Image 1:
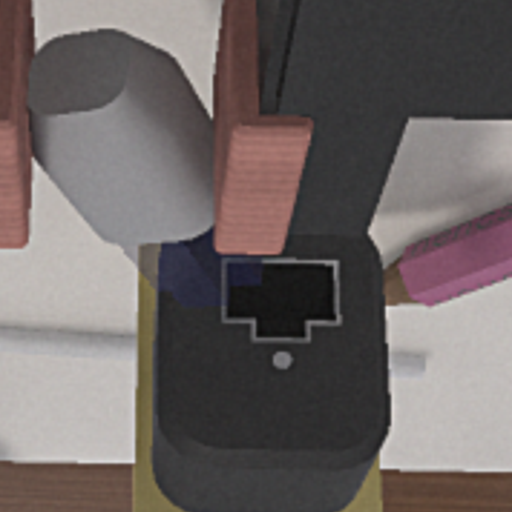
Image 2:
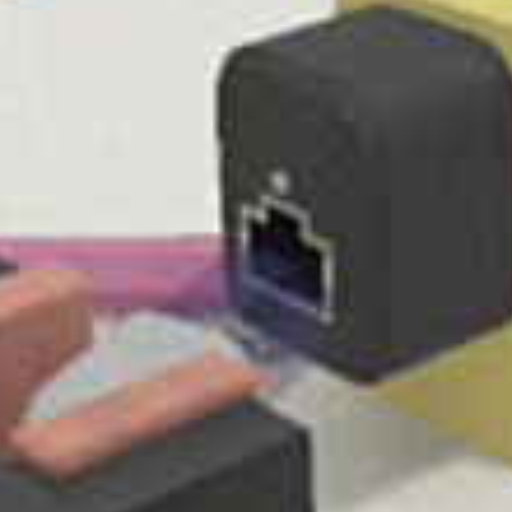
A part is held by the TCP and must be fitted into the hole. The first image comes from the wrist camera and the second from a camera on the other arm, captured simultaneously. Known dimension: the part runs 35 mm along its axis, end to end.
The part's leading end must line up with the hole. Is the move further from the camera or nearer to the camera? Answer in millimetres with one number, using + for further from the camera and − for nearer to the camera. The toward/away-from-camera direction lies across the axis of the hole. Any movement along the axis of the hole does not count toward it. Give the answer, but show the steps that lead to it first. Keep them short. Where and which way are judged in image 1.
Image 1: tip at (211, 260), hole at (280, 291)
Image 2: tip at (269, 309), hole at (286, 263)
Let g be the gap along the axis, d the offset away from image 1's camera, and s the offset to the right in image 1
s ≈ -7.9 mm
In image 1 it looks 1.4 mm out along the axis: 0.47 g + 0.88 d + 0.05 s = 1.4
In image 2 it looks 3.0 mm out along the axis: 0.82 g + 0.38 d + 0.42 s = 3.0
Solving: g = 9.0 mm, d = -2.8 mm
=> 2.8
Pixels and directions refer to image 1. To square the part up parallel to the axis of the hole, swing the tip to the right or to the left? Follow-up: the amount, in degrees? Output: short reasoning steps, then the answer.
Tip at (211, 260)
30 mm back along its center line: (101, 104)
If it were straight, that would be at (237, 93)
The difference has a component of 132.1 px to the left
At about 11.58 px/mm, that's 132.1 / 11.58 = 11.4 mm
Its rear end leans asin(11.4 / 30) = 22° that way, so its tip points to the right
=> 22 deg left
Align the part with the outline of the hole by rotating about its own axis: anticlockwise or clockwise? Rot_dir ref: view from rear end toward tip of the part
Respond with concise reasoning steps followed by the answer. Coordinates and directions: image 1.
Across its tip, its midline runs from (160, 264) to (264, 256)
Matched to the hole, that would run from (159, 269) to (264, 251)
So it's rolled about 6° clockwise
=> anticlockwise
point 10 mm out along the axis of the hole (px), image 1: (291, 248)
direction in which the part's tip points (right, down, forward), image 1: [0.39, 0.37, 0.84]
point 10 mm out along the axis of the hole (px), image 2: (204, 295)
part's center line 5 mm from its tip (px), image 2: (243, 332)
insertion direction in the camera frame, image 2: [0.77, -0.24, 0.59]
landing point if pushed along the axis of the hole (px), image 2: (342, 279)
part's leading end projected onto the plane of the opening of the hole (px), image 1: (205, 298)
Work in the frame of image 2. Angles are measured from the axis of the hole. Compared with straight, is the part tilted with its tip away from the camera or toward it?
It's tilted with its tip away from the camera.
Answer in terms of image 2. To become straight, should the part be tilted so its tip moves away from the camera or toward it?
It should be tilted so its tip moves toward the camera.
